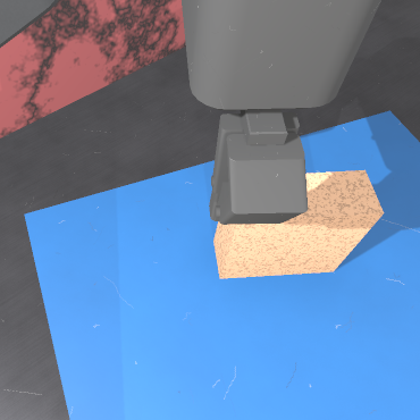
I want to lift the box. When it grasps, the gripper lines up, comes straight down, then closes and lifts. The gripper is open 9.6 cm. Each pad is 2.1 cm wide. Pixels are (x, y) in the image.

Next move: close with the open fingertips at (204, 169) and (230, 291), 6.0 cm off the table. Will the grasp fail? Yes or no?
No
